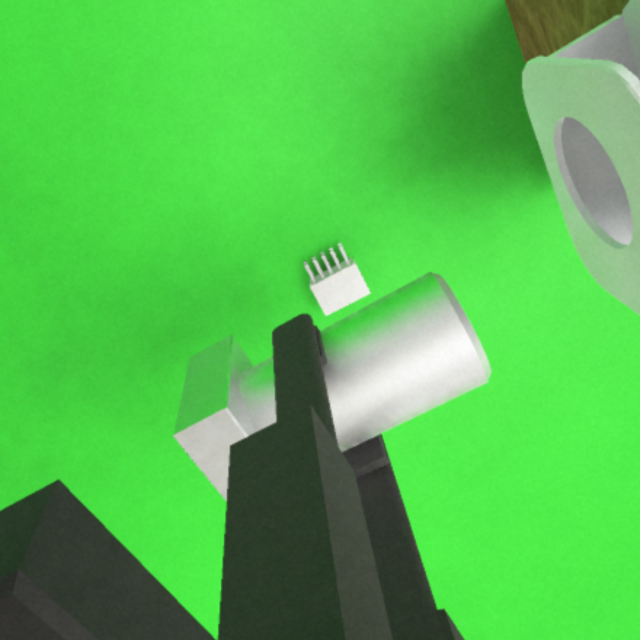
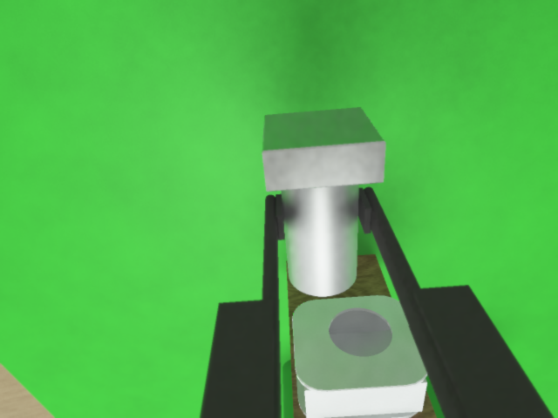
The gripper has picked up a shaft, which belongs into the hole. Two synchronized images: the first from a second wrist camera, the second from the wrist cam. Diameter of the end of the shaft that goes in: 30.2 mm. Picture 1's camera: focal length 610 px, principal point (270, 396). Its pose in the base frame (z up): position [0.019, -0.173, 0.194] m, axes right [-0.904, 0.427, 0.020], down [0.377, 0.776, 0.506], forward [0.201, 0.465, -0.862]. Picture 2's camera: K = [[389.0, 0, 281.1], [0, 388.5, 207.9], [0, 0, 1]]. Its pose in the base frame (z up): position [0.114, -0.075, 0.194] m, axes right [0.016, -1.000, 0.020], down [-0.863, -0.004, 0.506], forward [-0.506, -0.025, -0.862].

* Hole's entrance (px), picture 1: (590, 184)
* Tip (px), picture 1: (465, 323)
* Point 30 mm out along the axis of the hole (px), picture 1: (458, 255)
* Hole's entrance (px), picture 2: (360, 330)
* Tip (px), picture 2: (322, 275)
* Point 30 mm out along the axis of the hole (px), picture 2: (361, 284)
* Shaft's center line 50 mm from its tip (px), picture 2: (319, 175)
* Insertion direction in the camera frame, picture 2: [0.08, 0.86, 0.51]
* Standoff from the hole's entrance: 35 mm
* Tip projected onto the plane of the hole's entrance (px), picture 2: (324, 329)
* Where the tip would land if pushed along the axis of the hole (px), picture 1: (607, 251)
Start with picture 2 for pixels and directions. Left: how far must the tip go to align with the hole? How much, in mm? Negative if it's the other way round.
-18
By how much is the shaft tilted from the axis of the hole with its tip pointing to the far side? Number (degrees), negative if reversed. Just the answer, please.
0
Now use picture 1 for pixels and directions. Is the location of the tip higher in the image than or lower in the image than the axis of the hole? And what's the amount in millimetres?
Lower, 15 mm
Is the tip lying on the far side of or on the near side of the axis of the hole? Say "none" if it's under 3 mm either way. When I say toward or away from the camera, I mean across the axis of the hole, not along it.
Far side
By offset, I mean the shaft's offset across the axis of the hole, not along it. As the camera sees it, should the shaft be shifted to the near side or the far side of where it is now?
the near side
